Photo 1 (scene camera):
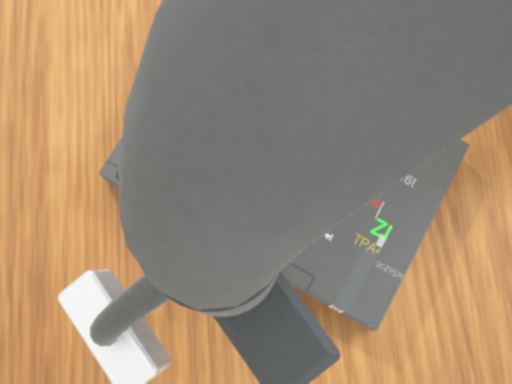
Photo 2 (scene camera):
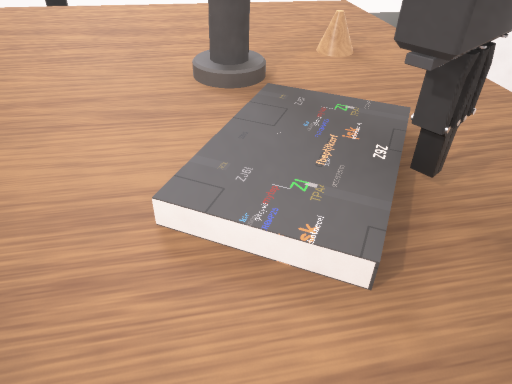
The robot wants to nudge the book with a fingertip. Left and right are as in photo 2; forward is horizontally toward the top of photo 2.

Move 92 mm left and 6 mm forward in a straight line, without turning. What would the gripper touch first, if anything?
The book
